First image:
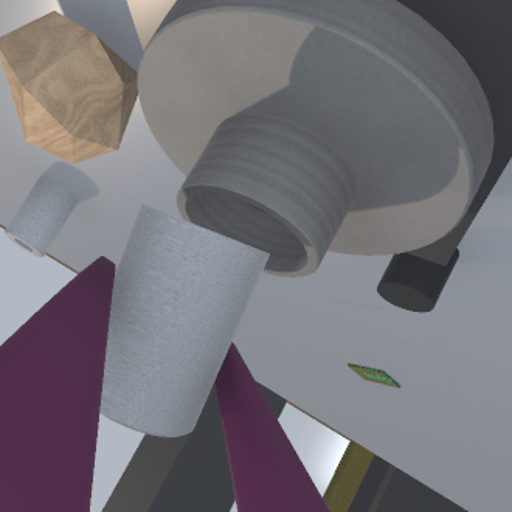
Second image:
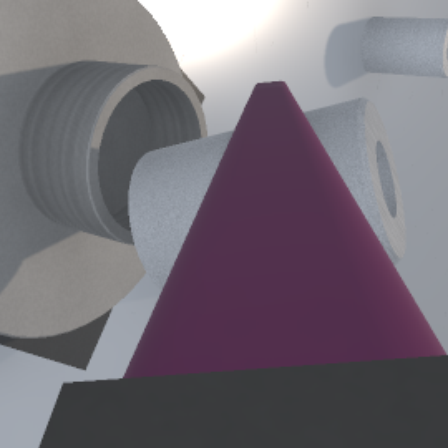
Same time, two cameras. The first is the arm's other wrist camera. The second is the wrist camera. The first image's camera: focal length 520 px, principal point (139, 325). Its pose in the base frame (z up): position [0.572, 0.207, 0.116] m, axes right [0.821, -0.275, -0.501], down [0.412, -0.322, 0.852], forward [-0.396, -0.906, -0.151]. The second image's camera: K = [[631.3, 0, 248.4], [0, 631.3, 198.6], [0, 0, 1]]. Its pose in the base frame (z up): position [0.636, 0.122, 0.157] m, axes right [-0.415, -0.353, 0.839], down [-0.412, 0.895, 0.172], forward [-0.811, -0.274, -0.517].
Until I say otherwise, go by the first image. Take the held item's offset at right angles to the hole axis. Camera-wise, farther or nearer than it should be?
Nearer
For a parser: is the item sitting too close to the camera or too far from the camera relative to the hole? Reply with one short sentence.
It is too close to the camera.
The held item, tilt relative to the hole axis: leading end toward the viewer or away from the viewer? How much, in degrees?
toward, 22°
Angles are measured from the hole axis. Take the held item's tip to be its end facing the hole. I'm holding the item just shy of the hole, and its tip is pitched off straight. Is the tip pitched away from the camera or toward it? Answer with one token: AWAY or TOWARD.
TOWARD
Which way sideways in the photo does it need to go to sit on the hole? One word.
right
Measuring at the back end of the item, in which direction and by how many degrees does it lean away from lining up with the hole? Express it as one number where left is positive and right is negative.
-8°
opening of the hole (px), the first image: (244, 234)
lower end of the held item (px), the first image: (205, 228)
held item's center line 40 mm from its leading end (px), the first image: (147, 371)
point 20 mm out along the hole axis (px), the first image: (208, 297)
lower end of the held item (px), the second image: (170, 223)
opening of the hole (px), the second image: (155, 157)
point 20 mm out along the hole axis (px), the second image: (224, 170)
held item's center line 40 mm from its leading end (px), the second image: (338, 188)
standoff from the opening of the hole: 7.8 mm
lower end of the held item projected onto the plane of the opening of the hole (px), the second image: (145, 216)
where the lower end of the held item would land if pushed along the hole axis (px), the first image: (220, 202)
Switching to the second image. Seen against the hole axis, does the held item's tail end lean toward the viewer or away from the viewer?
away
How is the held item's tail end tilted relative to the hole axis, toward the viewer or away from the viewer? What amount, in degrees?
away, 7°
